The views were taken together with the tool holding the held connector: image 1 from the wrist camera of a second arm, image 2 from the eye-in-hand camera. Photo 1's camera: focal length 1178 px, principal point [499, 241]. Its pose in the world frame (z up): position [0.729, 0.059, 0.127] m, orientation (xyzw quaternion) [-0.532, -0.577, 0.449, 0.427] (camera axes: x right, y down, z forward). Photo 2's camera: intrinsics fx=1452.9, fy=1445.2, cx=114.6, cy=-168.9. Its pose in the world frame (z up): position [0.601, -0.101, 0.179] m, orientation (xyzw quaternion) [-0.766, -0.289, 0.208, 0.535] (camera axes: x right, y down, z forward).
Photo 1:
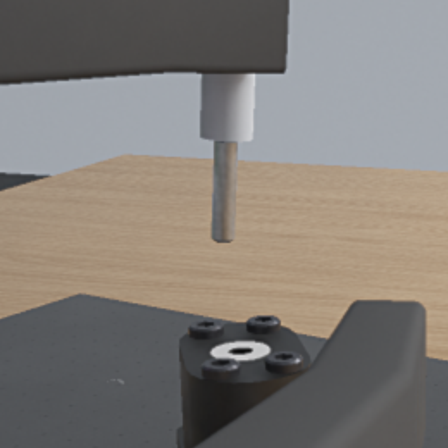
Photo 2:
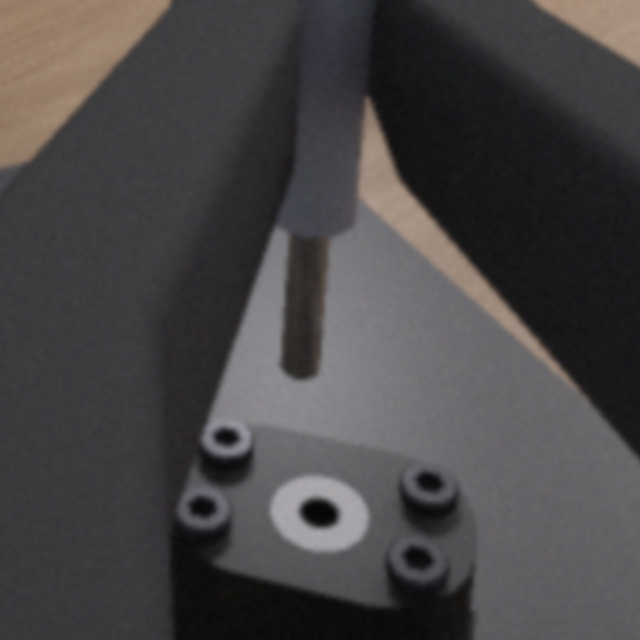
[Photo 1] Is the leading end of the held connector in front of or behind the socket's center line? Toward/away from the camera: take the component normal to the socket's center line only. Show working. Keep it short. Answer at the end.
Photo 1: lower end at [222, 241], socket at [240, 351]
Photo 2: lower end at [299, 372], socket at [319, 513]
Let g be the gap along the axis, d the offset away from photo 1's camera, and s the offset to the right in photo 1
s ≈ -2.3 mm
In photo 1 it looks 19.0 mm out along the axis: 0.95 g + 0.32 d = 19.0
In photo 2 it looks -2.6 mm across the axis (right is positive): -0.97 d + 0.26 s = -2.6
Solving: g = 19.3 mm, d = 2.1 mm
Answer: Behind
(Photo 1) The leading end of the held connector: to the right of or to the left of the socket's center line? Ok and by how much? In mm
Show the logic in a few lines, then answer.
Lower end at [222, 241], socket at [240, 351]
Gap along the axis ≈ 19.4 mm
Pushed straight in, it lands at [227, 348]
Its miss has a component of 13.4 px to the left
Scale that way ≈ 5.84 px/mm
Offset = 13.4 / 5.84 = 2.3 mm
Answer: 2.3 mm left
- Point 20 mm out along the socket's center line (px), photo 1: [236, 240]
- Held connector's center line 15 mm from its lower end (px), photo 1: [225, 155]
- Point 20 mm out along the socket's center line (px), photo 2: [327, 358]
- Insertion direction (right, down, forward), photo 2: [0.01, 0.94, 0.34]
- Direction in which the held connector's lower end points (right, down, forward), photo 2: [-0.02, 0.96, 0.28]
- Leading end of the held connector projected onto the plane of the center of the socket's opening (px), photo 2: [293, 522]
